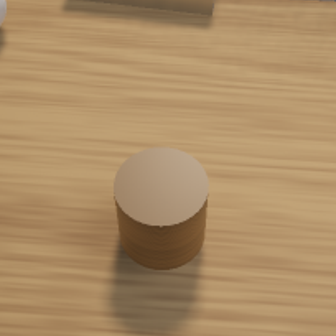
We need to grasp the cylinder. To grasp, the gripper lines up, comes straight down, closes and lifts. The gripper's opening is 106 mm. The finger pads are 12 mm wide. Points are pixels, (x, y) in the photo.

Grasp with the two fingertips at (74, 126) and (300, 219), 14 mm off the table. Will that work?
No.
